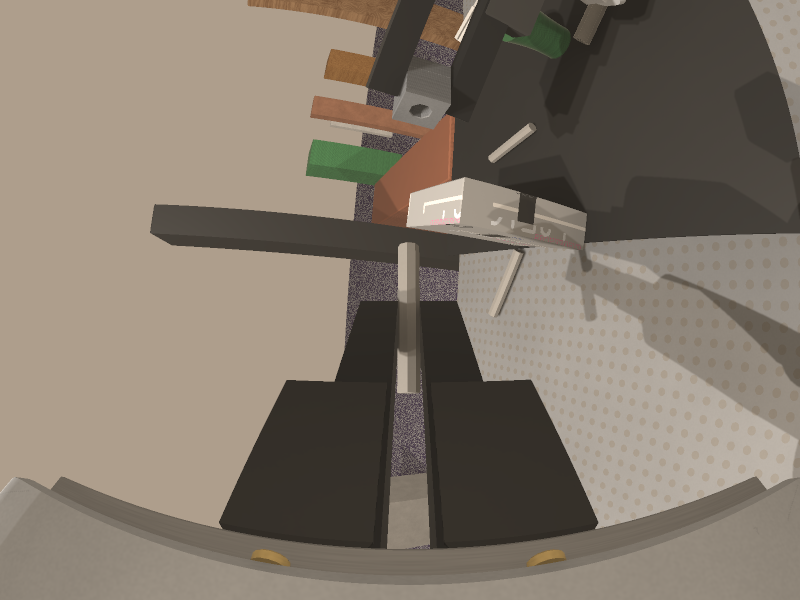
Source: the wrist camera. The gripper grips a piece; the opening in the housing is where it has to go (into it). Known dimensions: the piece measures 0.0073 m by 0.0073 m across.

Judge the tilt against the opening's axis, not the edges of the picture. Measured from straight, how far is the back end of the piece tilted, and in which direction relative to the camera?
6°, toward the camera

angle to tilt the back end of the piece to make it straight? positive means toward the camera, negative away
-6°

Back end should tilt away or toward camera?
away

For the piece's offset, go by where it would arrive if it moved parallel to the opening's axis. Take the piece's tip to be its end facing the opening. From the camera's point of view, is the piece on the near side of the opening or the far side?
The far side.

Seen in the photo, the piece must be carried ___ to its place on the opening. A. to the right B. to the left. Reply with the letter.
A

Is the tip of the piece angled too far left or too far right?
Too far left

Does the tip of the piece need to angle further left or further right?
Further right
